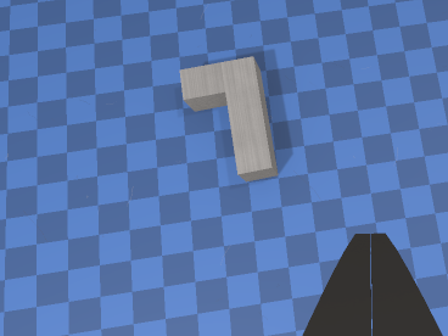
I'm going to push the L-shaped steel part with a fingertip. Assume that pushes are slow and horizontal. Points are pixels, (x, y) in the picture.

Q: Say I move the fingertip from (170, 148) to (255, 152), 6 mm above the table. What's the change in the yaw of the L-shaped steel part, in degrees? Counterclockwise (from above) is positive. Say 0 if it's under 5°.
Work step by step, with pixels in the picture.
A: In the picture, it goes mostly right.
The center of mass is at (238, 110).
The push's line passes below the center of mass.
Pushing right, below the center of mass, turns it counterclockwise.
Answer: 18
